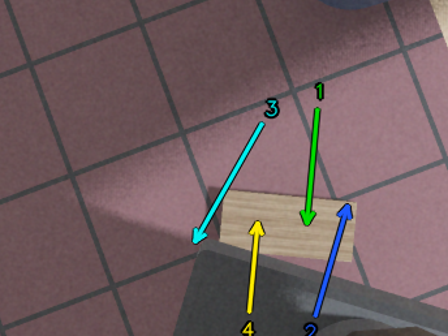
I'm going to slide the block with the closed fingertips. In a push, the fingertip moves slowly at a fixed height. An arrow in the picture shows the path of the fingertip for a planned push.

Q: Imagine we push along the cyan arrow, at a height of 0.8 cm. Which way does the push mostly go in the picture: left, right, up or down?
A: down

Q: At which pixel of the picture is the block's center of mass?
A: (287, 225)

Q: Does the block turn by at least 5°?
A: Yes.
